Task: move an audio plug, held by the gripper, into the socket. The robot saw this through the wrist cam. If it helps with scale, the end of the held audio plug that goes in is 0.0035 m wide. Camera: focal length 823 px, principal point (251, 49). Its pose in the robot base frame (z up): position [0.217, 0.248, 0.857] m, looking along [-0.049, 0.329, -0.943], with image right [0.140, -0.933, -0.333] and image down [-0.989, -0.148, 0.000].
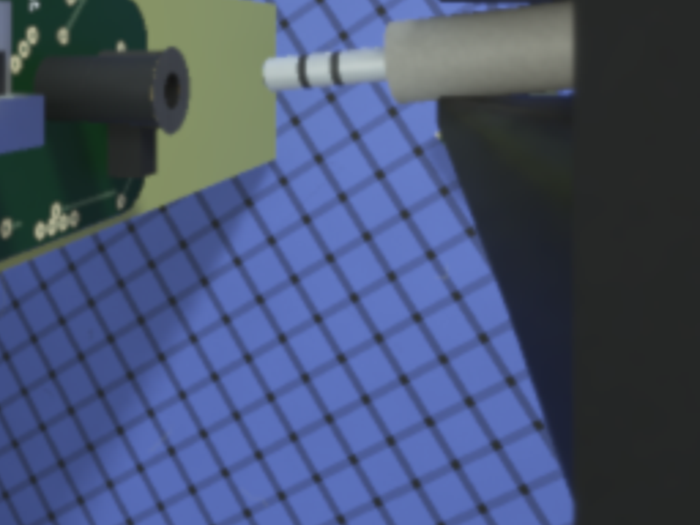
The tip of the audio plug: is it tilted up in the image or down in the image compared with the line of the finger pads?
down
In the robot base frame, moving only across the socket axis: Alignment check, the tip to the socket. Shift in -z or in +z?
+z
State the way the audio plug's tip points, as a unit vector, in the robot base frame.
[-0.25, 0.96, -0.09]
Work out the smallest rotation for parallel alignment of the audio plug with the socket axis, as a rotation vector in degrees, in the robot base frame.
[5, 1, -6]
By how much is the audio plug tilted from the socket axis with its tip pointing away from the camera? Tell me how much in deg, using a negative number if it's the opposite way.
6
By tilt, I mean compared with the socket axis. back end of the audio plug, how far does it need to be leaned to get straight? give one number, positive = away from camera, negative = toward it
+6°
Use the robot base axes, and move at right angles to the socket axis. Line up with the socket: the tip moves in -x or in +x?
-x
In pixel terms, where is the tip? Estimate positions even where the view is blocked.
(266, 75)
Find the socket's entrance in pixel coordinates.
(171, 90)
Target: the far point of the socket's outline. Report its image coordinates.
(179, 90)
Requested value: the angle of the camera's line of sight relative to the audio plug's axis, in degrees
66
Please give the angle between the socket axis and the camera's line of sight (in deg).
65
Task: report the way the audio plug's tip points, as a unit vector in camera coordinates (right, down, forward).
[-0.90, 0.10, 0.42]
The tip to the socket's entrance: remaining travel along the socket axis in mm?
10.3 mm
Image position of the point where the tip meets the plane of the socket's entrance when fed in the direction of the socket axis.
(177, 74)
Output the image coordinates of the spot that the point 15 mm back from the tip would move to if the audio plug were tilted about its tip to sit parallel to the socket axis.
(409, 77)
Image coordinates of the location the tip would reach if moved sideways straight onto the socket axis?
(262, 92)
